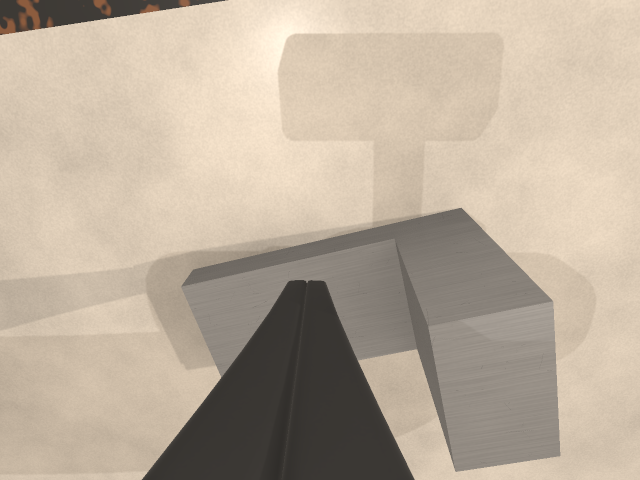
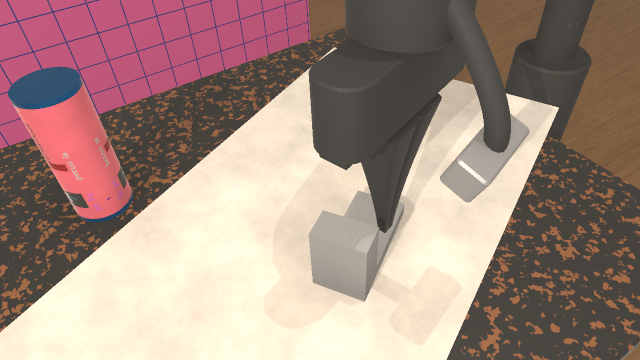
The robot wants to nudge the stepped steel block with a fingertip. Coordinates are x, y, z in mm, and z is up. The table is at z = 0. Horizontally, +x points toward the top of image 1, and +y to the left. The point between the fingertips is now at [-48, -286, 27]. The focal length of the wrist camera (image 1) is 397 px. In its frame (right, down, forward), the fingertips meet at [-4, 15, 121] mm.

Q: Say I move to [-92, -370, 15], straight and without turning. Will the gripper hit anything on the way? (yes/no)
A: yes

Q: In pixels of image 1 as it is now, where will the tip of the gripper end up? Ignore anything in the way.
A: [536, 381]

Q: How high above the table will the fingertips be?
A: 15 mm

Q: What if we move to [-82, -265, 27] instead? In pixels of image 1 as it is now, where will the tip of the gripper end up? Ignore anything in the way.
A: [247, 378]
